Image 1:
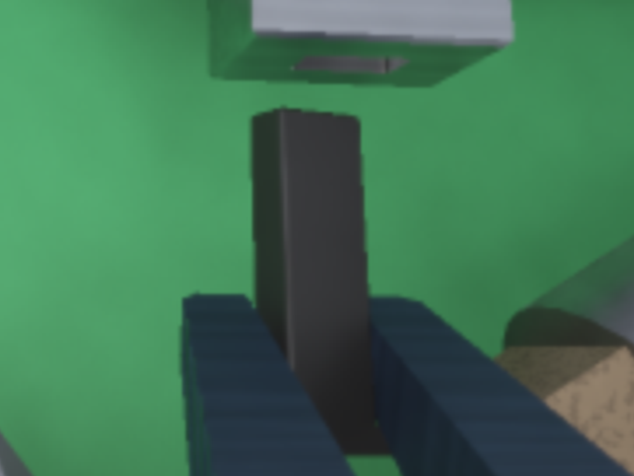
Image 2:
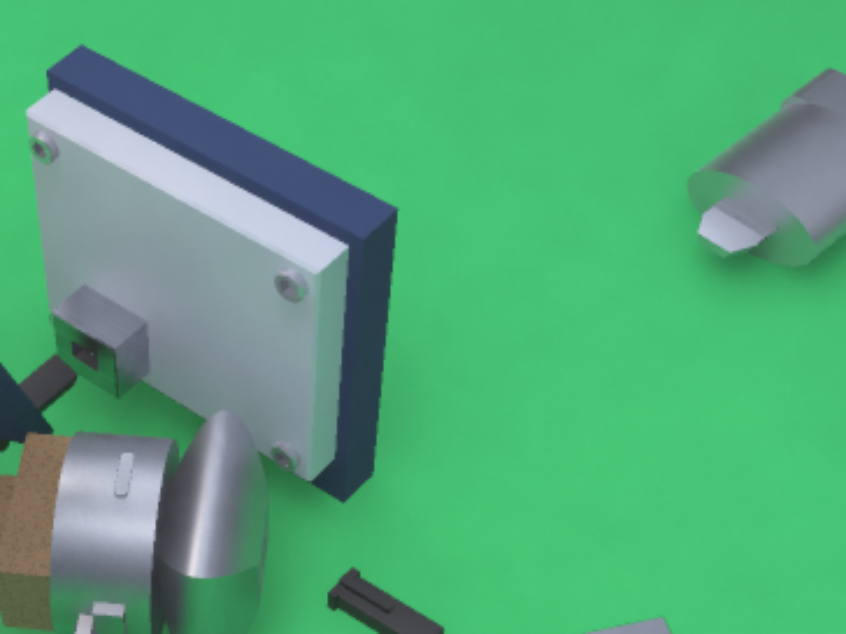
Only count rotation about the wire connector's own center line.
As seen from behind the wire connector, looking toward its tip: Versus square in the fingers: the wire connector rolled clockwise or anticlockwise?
Clockwise
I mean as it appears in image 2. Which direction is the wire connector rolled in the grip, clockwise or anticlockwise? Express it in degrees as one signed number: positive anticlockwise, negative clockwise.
-19
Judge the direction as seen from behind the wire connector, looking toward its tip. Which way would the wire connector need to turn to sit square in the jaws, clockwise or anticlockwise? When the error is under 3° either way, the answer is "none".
Anticlockwise
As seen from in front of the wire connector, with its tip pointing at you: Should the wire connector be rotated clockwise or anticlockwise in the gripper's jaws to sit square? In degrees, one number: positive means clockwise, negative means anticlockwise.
19
